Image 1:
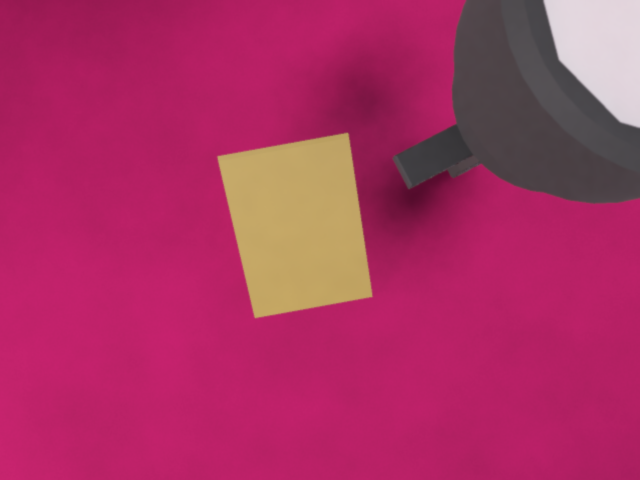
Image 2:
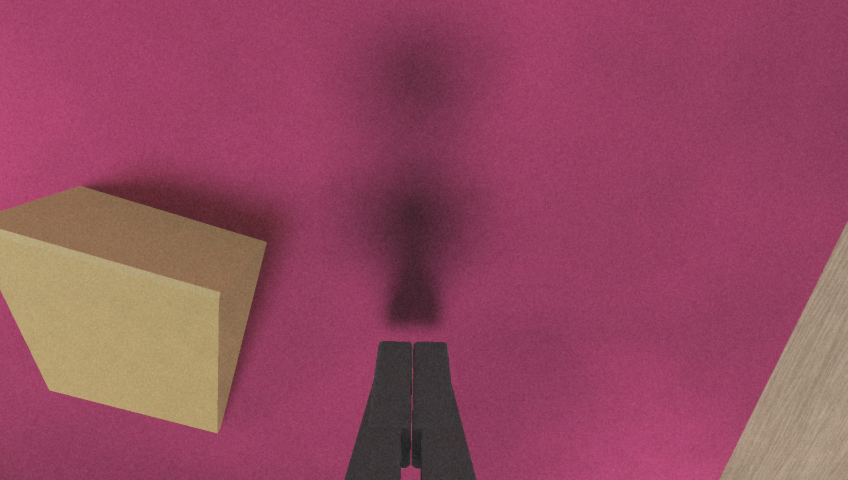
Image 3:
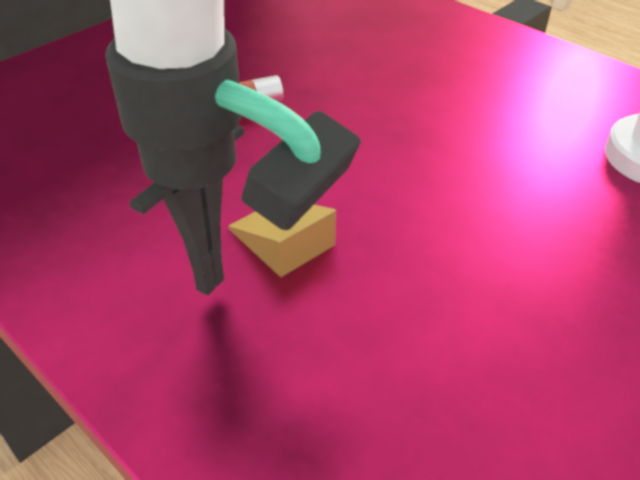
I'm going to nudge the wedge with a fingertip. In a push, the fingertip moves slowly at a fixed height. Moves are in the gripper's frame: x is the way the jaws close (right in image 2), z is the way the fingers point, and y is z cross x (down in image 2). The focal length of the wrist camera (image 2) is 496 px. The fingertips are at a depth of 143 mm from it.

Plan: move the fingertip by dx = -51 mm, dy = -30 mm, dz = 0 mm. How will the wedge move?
It slides, and turns counterclockwise by about 20° (seen from above).
